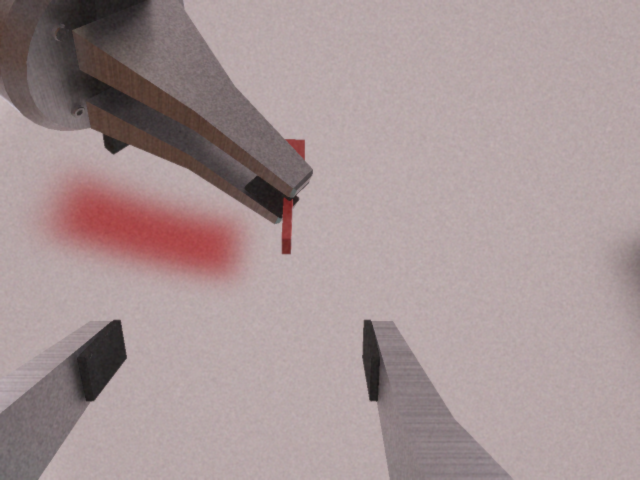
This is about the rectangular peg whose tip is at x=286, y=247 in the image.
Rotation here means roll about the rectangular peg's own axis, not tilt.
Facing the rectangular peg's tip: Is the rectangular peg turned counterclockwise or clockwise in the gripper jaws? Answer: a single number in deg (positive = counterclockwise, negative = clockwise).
16
